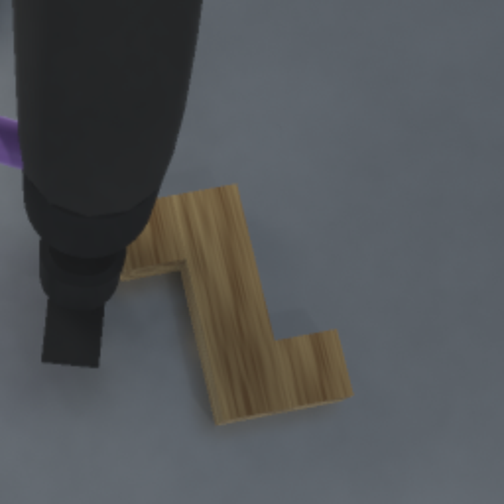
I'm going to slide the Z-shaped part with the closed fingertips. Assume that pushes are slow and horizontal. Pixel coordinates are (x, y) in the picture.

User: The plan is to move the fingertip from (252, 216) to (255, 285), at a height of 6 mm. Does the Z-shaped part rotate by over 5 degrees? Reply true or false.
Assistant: false
